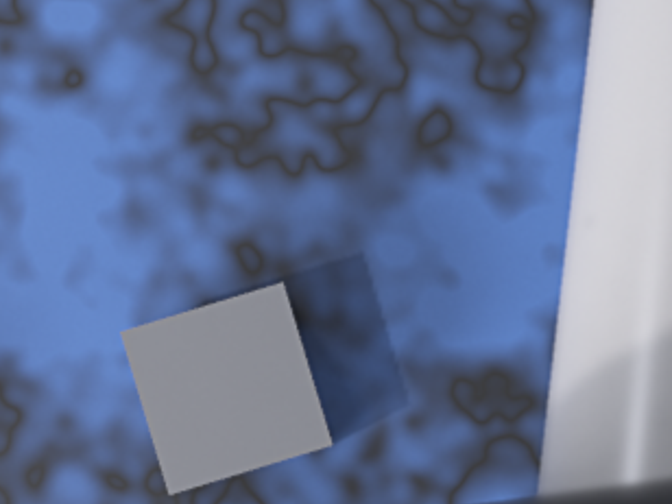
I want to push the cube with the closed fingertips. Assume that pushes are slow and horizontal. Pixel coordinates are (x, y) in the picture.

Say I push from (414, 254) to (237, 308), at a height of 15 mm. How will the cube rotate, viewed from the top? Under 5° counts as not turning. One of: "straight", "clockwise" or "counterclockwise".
counterclockwise
